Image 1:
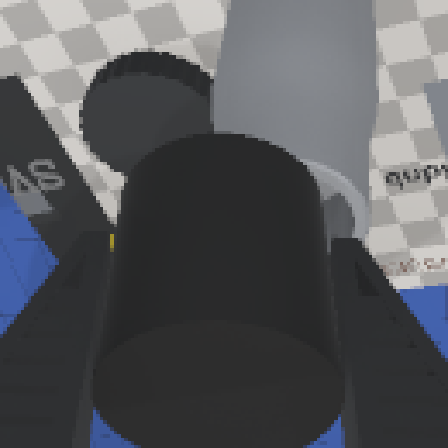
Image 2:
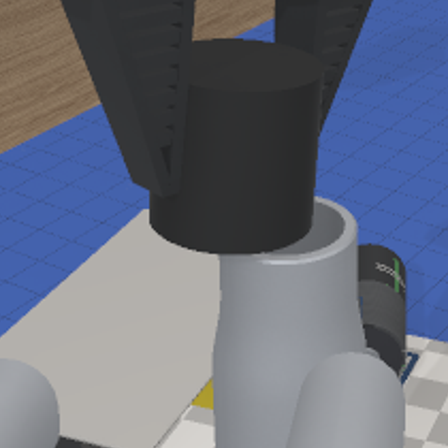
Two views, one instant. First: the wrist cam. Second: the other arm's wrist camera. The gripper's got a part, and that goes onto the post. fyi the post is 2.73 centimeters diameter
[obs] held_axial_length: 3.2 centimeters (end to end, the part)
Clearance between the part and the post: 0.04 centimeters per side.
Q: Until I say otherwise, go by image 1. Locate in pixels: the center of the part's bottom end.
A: (220, 207)
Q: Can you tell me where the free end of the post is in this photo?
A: (284, 221)
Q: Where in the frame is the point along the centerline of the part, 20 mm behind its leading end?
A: (218, 317)
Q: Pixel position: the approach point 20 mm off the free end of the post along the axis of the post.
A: (275, 328)
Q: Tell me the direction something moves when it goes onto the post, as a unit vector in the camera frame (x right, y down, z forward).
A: [0.14, -0.57, 0.81]
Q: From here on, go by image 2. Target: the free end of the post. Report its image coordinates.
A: (288, 225)
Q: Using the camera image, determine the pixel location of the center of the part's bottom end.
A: (231, 219)
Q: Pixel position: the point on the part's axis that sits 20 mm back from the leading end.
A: (237, 122)
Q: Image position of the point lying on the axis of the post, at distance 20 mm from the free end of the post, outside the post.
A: (287, 134)
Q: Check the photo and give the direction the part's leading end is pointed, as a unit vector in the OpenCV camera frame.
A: [-0.10, 0.96, 0.28]
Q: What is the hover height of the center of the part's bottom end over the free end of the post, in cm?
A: 0.3
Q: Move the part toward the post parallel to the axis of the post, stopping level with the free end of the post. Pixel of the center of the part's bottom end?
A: (231, 235)
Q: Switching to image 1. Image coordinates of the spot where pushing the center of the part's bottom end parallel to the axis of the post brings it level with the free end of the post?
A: (223, 190)
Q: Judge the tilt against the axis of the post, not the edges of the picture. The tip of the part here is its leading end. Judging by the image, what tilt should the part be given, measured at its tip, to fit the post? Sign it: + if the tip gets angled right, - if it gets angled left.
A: 6°
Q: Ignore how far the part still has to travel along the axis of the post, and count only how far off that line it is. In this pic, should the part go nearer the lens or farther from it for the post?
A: Farther
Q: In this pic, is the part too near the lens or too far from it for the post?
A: Too near
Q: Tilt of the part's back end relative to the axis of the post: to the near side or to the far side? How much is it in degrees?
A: 0 deg
